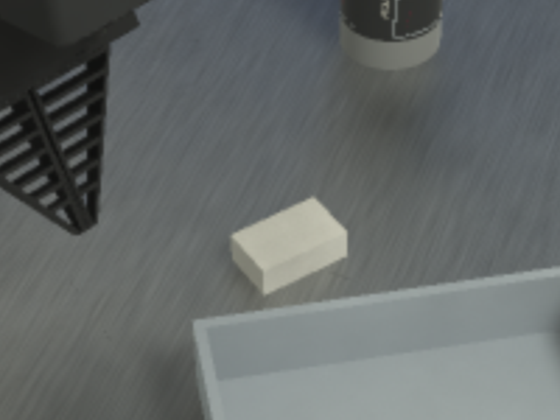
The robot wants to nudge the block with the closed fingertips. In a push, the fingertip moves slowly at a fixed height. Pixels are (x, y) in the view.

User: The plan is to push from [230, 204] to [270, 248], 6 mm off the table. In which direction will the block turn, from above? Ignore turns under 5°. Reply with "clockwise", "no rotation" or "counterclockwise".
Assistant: counterclockwise
